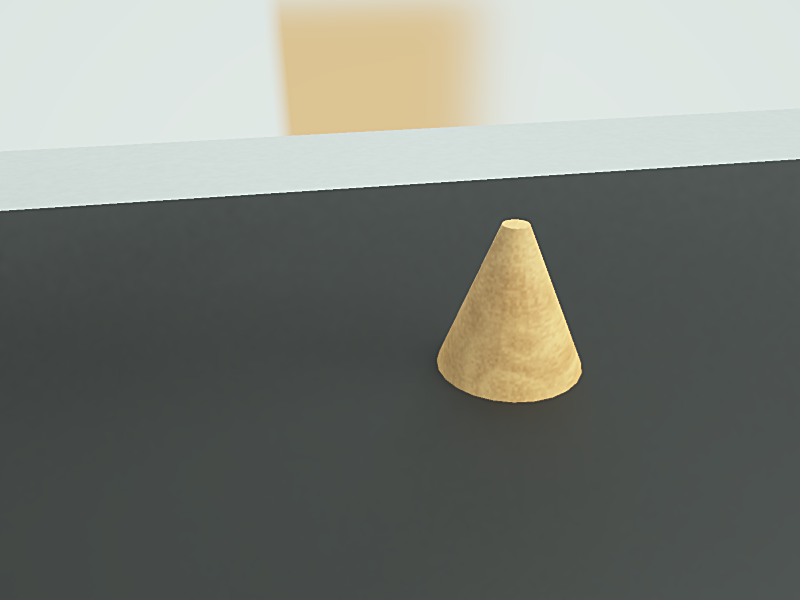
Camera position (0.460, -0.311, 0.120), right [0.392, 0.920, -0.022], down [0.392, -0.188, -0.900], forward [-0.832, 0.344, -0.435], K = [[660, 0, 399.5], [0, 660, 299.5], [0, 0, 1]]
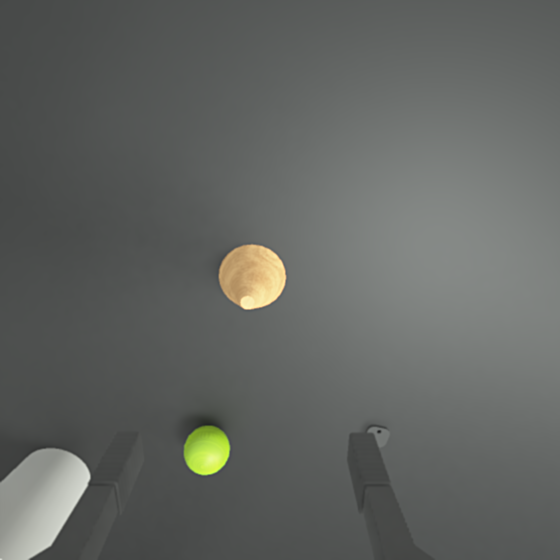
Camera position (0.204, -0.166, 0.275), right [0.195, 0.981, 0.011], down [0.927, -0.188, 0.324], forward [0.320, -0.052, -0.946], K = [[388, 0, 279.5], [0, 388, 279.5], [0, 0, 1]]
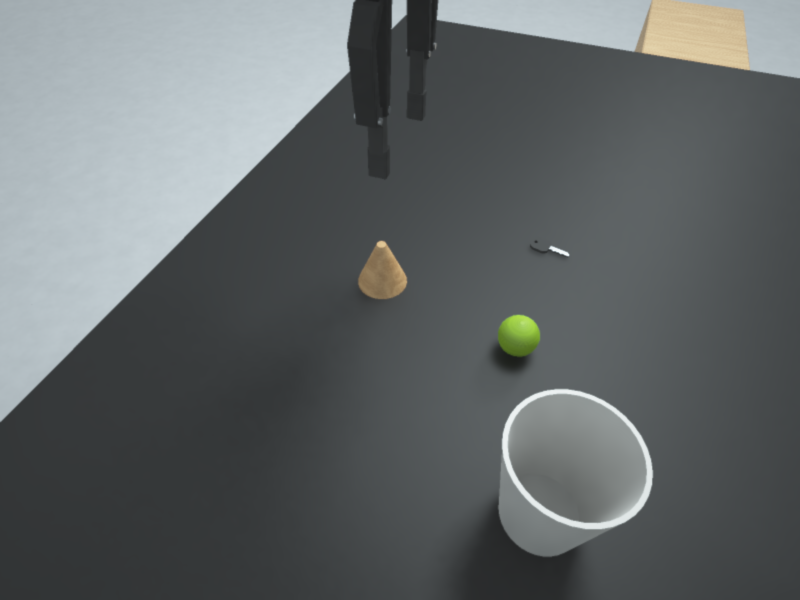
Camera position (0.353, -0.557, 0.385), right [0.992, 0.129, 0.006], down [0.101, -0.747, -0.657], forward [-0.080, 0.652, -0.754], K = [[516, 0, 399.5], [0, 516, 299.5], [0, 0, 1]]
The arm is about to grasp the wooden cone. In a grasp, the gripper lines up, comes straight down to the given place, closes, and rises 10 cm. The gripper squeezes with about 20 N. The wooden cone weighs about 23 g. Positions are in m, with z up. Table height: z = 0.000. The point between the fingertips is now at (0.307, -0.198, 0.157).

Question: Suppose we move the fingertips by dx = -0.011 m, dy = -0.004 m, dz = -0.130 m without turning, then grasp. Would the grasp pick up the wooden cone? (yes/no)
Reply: yes

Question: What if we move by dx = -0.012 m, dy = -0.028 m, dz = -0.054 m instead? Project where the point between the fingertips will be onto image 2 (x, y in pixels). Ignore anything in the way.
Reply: (194, 358)

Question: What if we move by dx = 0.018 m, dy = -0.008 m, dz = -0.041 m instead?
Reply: (243, 417)
